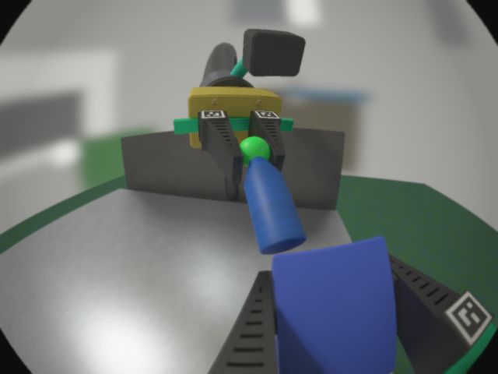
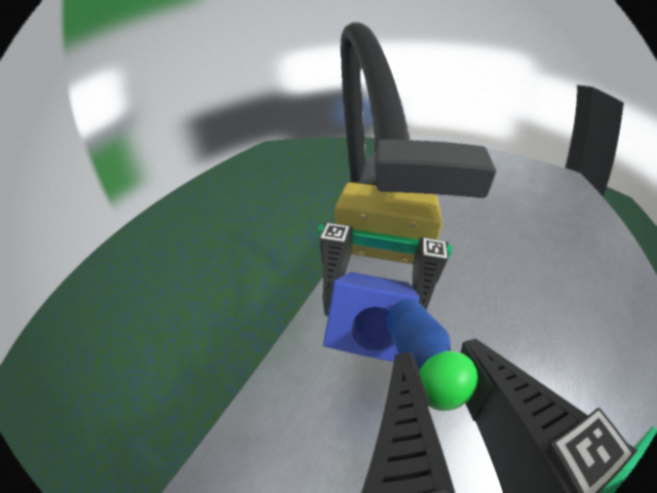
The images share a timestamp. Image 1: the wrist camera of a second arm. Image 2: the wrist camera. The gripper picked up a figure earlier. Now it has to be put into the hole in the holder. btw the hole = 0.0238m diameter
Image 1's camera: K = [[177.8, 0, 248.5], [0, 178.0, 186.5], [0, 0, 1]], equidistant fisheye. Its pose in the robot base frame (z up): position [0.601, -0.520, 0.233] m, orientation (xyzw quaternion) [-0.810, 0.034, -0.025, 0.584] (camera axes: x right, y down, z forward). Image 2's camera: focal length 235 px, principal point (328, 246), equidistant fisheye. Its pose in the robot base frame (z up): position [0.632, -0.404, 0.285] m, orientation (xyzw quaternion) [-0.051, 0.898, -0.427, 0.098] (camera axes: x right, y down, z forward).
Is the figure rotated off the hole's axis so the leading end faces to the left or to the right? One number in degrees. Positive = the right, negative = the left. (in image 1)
10
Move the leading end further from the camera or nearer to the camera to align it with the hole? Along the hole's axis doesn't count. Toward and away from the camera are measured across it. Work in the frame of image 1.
Further
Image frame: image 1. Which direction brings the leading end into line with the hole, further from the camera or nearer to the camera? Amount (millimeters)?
Further, 11.8 mm
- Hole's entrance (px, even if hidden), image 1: (312, 256)
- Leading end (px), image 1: (284, 247)
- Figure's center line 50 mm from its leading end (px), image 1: (255, 155)
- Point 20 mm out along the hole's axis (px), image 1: (305, 215)
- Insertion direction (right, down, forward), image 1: [0.04, 0.85, -0.52]
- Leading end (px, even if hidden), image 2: (405, 318)
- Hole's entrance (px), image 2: (374, 329)
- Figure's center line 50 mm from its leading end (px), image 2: (444, 377)
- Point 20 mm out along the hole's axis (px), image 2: (372, 344)
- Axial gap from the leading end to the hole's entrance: 4.0 mm
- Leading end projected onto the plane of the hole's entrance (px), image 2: (405, 316)
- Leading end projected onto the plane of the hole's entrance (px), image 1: (285, 257)
